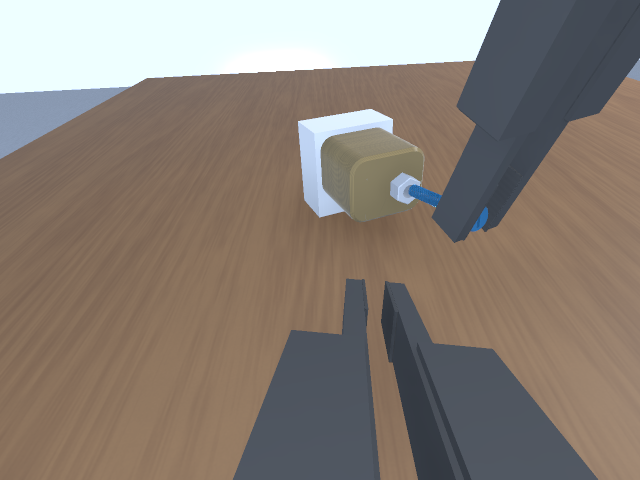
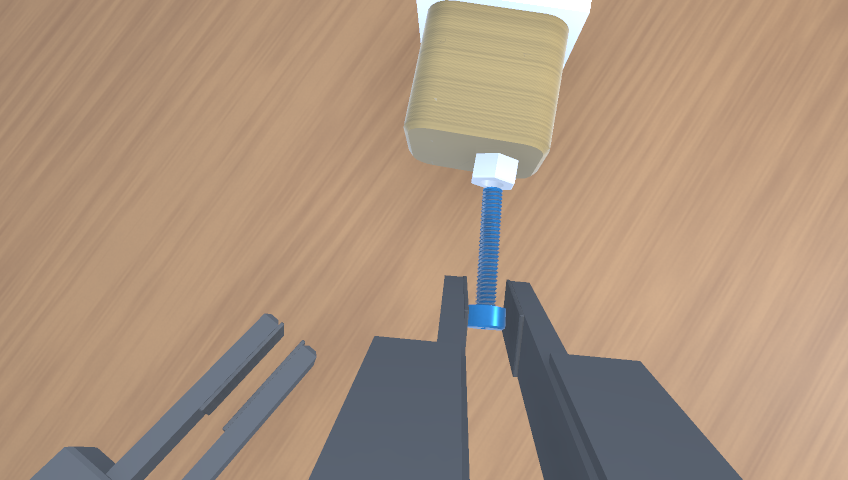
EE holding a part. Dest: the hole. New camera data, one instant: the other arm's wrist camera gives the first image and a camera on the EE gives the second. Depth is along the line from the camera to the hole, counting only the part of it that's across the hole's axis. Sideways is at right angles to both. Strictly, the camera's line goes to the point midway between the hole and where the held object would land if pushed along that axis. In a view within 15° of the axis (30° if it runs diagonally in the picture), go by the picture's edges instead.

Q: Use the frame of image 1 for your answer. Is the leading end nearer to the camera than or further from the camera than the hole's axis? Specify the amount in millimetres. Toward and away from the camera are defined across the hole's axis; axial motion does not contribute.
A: Nearer, 0.7 mm
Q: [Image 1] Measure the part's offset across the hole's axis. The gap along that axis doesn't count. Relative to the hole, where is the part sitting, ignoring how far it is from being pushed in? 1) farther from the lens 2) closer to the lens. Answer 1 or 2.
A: 2
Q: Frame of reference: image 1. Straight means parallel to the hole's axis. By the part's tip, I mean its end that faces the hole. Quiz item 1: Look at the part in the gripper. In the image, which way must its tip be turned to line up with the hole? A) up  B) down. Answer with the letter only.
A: A
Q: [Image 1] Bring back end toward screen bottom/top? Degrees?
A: Toward screen bottom, 7.5°
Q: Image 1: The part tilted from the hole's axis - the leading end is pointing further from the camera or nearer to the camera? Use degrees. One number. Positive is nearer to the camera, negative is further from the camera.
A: +1.4
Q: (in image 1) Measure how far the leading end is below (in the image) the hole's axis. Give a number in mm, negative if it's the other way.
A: -1.5
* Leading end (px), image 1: (412, 190)
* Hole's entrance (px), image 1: (409, 191)
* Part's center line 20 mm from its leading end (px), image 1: (442, 203)
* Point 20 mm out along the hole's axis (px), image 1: (434, 209)
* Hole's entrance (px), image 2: (492, 183)
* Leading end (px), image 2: (492, 189)
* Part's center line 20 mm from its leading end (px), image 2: (488, 256)
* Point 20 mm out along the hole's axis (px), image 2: (480, 249)
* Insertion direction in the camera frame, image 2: [0.19, -0.97, 0.14]
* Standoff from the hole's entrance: 2.2 mm
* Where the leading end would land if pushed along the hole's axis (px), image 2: (494, 182)
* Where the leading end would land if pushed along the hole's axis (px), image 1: (410, 188)
